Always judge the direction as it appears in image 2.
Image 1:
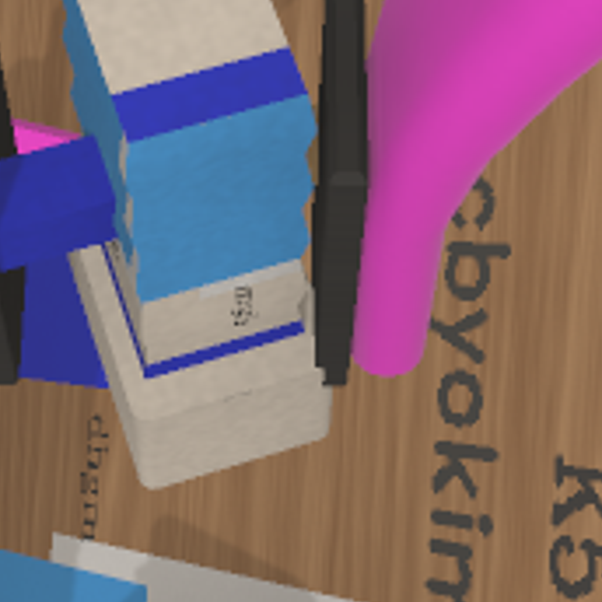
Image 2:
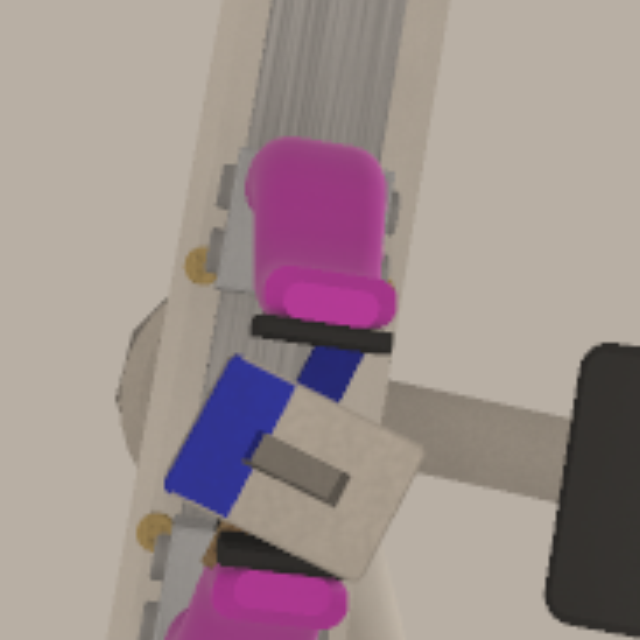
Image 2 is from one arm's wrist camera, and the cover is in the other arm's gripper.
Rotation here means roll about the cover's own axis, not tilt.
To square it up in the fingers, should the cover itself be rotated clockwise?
No
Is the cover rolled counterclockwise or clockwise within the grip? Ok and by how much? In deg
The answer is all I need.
18° clockwise
